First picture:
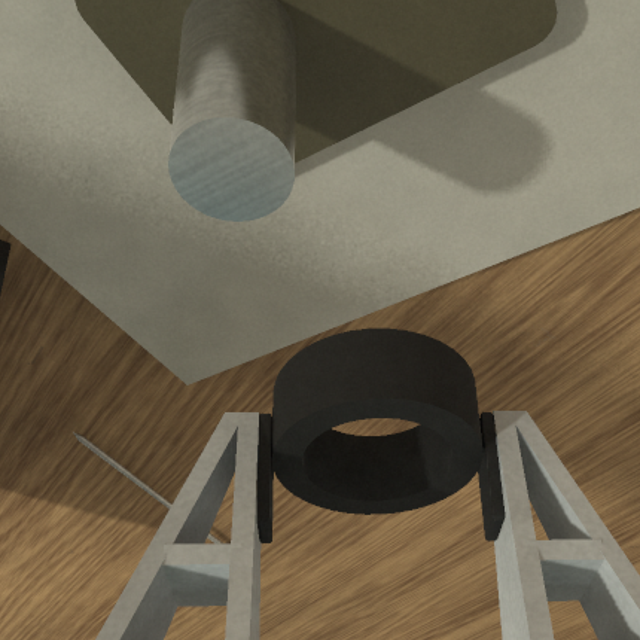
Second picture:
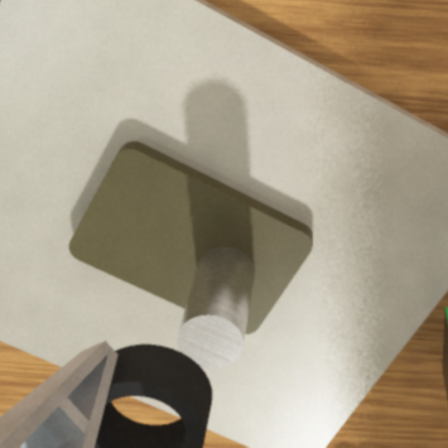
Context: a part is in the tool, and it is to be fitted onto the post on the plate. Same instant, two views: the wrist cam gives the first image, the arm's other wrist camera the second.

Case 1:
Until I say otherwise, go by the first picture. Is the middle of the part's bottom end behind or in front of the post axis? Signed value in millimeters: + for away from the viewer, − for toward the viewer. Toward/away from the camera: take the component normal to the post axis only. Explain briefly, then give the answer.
The first picture: leading end at [374, 394], post at [232, 172]
The second picture: leading end at [151, 391], post at [210, 342]
Let g be the gap along the axis, d the offset away from the first picture's camera, and s the offset to the right in the first picture
s ≈ 18.8 mm
In the first picture it looks 23.9 mm out along the axis: 0.64 g + 0.76 d - 0.08 s = 23.9
In the second picture it looks 11.4 mm out along the axis: 0.68 g - 0.49 d - 0.55 s = 11.4
Solving: g = 34.9 mm, d = 4.0 mm
Answer: +4.0

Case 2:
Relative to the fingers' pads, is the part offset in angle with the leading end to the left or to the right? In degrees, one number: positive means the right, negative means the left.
0

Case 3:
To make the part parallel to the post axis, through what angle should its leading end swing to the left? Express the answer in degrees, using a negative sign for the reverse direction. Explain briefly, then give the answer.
Leading end at [374, 394]
10 mm back along its center line: [377, 461]
If it were straight, that would be at [377, 461]
The difference has a component of 0.0 px to the right
At about 8.27 px/mm, that's 0.0 / 8.27 = 0.0 mm
Its rear end leans asin(0.0 / 10) = 0° that way
Answer: 0
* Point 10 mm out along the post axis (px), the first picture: [229, 224]
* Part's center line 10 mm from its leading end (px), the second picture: [139, 431]
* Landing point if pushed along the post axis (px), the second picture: [184, 283]
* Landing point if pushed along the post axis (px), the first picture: [365, 198]
